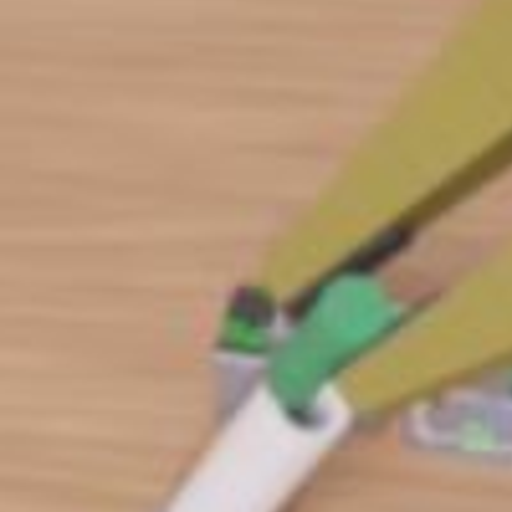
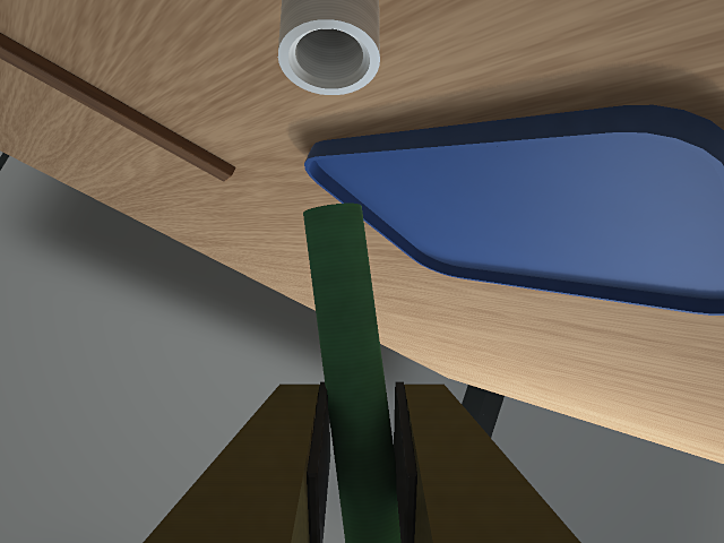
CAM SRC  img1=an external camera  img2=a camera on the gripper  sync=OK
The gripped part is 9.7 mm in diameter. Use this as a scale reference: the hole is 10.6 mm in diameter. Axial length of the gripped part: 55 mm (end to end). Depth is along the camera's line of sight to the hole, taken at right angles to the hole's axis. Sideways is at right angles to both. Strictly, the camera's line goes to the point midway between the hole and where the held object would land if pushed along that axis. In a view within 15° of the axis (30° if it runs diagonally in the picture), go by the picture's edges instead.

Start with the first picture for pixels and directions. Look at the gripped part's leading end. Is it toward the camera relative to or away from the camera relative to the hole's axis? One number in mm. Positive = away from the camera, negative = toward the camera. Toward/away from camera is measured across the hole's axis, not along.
-11.3
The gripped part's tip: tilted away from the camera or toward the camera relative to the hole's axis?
Away
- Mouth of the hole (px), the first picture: [308, 398]
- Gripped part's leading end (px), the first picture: [293, 378]
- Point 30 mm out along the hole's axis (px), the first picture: [370, 319]
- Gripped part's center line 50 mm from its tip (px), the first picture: [348, 316]
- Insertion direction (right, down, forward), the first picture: [-0.35, 0.52, 0.78]
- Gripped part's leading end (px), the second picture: [332, 209]
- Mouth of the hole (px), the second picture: [329, 61]
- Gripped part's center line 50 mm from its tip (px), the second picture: [372, 516]
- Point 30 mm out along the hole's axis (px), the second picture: [324, 239]
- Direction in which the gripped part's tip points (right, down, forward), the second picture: [-0.13, -0.99, 0.04]
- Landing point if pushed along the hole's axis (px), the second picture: [334, 110]
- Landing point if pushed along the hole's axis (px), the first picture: [254, 428]
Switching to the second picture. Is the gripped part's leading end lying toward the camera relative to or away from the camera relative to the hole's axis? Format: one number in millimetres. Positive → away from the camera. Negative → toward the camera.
11.9
